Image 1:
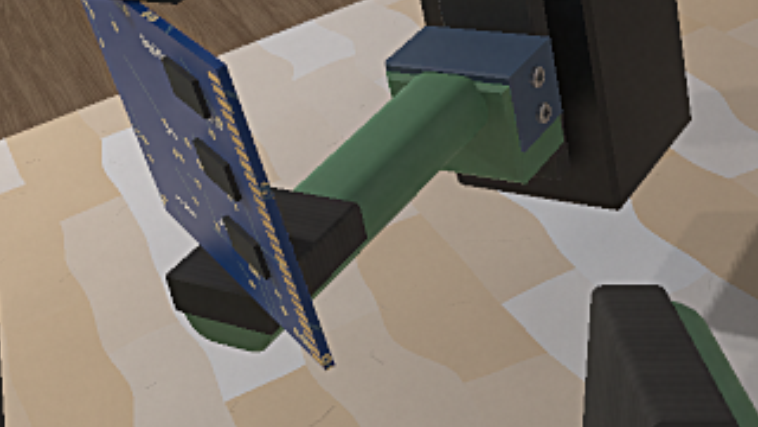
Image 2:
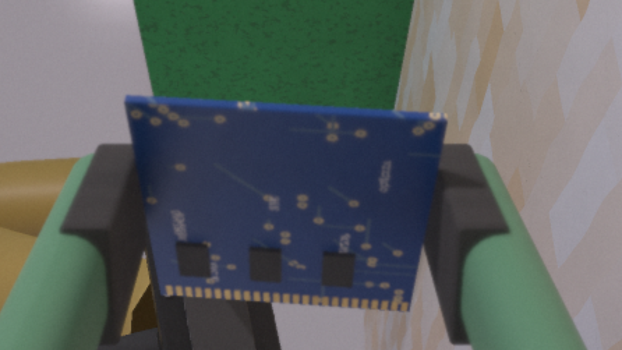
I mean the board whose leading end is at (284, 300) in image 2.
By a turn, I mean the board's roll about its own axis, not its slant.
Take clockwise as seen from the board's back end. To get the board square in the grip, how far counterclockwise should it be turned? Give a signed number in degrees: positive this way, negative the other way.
4.3
